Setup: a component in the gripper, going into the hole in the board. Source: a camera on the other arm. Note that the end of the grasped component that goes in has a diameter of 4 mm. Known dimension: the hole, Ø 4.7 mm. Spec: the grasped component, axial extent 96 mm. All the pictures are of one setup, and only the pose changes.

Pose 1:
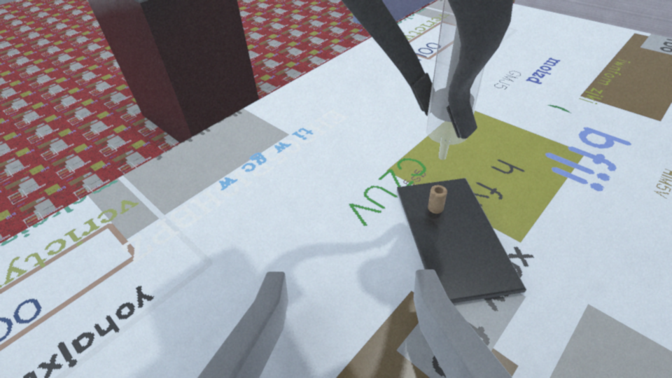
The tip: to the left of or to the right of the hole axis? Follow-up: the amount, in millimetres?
Left, 1 mm
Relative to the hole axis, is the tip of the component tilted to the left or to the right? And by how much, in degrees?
Left, 0.3 degrees
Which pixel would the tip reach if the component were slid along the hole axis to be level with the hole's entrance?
(436, 190)
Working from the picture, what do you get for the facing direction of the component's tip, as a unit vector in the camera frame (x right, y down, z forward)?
[0.05, 0.70, 0.71]
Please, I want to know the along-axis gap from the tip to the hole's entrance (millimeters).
21 mm

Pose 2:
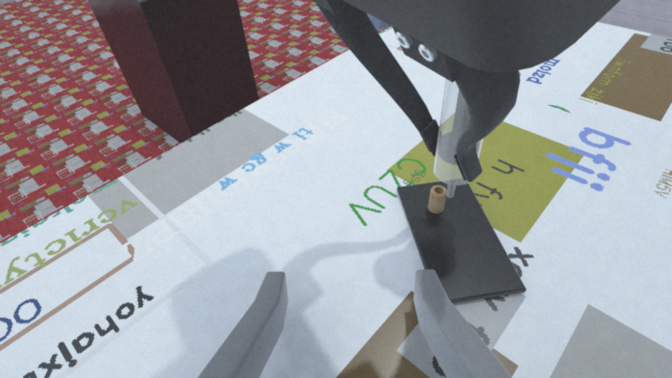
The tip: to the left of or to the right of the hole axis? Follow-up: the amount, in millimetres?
Right, 6 mm
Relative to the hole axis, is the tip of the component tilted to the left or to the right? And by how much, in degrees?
Right, 1.6 degrees
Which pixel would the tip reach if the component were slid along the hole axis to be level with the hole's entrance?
(449, 199)
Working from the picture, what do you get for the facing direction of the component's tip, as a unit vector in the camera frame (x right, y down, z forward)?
[0.07, 0.73, 0.68]
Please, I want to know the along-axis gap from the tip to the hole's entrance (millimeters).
3 mm

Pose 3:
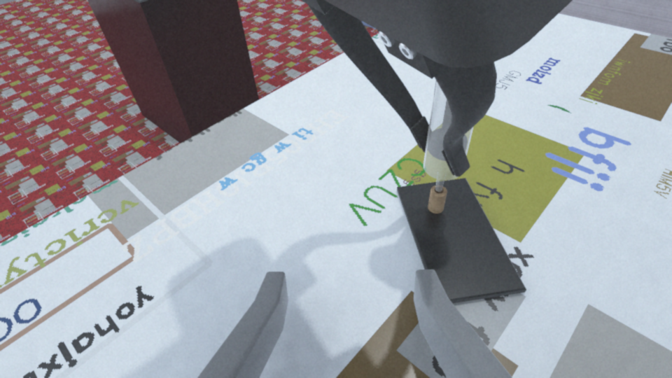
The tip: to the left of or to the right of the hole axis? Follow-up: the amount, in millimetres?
0 mm
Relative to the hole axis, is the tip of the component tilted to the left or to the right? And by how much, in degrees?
Left, 0.1 degrees
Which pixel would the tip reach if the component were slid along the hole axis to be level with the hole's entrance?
(438, 190)
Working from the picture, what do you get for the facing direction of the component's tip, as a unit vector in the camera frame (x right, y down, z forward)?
[0.05, 0.71, 0.70]
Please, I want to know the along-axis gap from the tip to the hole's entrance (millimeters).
1 mm

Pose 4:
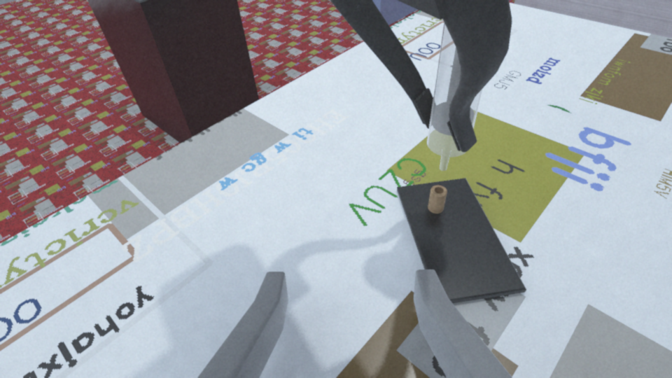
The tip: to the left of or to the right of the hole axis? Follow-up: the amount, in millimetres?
0 mm
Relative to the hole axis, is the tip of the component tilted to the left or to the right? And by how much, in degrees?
0.0 degrees
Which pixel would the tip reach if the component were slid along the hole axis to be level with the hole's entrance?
(439, 190)
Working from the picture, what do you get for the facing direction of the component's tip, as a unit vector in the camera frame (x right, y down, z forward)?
[0.05, 0.71, 0.71]
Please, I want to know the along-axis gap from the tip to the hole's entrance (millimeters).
14 mm

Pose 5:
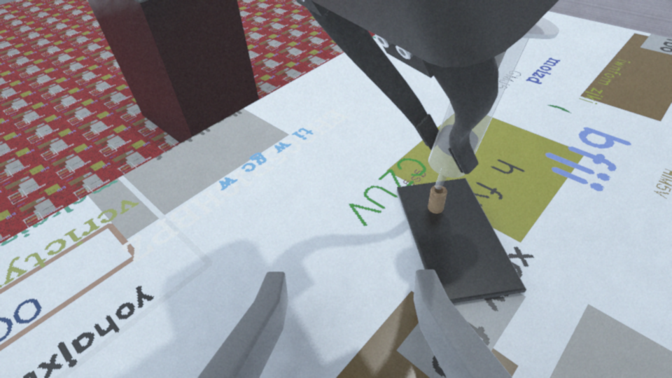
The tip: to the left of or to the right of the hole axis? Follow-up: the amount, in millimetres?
Left, 1 mm
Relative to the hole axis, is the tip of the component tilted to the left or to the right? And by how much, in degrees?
Left, 9.1 degrees
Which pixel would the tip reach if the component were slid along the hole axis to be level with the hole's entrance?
(437, 191)
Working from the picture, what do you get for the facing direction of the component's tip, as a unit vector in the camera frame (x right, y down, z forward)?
[-0.12, 0.71, 0.70]
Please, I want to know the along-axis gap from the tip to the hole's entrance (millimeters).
3 mm

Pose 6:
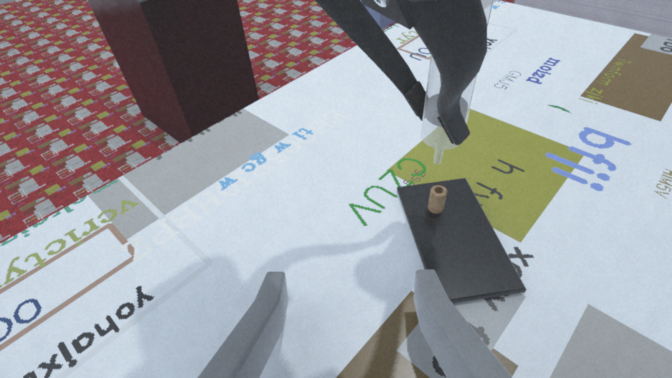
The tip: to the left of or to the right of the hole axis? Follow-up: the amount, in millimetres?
Left, 3 mm
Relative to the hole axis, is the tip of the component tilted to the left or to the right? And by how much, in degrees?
0.0 degrees
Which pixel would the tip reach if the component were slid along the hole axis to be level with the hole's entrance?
(432, 190)
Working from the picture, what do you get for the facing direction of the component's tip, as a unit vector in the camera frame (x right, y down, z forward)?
[0.05, 0.71, 0.71]
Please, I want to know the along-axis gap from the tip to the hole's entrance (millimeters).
19 mm

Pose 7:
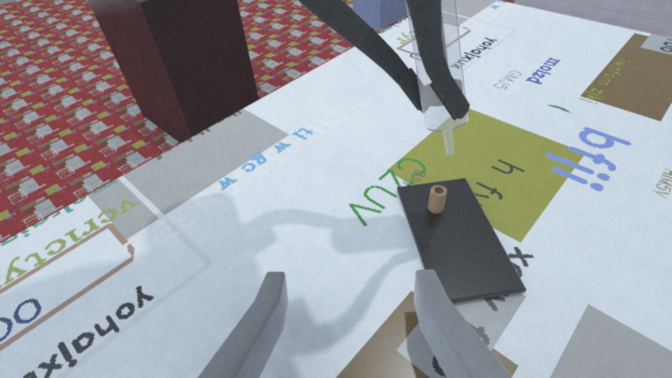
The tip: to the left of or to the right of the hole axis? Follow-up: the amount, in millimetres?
Right, 2 mm
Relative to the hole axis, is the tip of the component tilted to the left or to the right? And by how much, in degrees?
Right, 16.2 degrees
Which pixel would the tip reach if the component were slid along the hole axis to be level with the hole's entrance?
(442, 192)
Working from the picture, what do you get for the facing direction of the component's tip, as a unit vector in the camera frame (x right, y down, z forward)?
[0.25, 0.86, 0.45]
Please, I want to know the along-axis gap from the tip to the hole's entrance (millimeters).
25 mm

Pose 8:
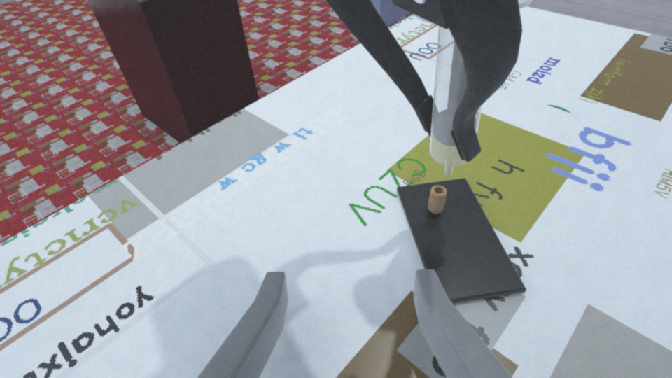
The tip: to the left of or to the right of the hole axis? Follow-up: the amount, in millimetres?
Right, 3 mm
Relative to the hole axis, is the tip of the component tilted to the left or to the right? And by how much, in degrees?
Right, 2.7 degrees
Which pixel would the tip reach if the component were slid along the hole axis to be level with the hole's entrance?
(443, 197)
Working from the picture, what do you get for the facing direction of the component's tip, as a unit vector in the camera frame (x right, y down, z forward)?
[0.13, 0.64, 0.76]
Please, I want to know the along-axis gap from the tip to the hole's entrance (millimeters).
16 mm
